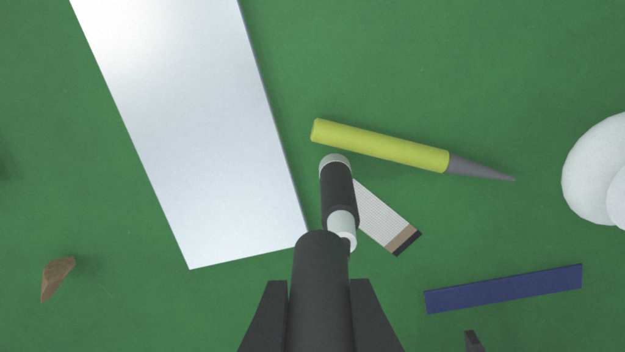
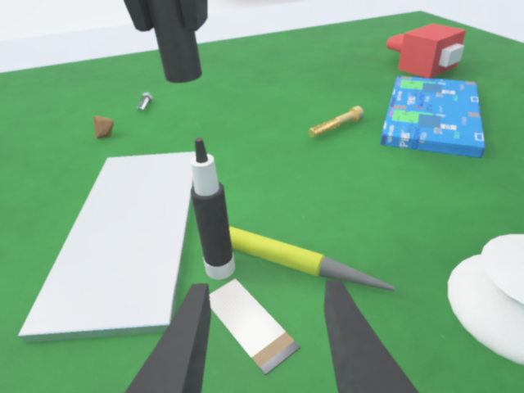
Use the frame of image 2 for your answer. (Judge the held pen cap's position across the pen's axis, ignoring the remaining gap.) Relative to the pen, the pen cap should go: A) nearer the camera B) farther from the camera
A

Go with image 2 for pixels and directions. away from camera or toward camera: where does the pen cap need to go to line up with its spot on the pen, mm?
toward camera, 19.3 mm

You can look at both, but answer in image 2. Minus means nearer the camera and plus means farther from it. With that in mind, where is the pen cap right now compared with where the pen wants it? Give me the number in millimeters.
+19.3 mm

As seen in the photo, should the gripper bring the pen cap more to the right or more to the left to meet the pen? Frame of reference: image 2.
It should bring it more to the right.

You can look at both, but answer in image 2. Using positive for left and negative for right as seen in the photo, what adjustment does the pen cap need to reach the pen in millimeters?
-1.5 mm
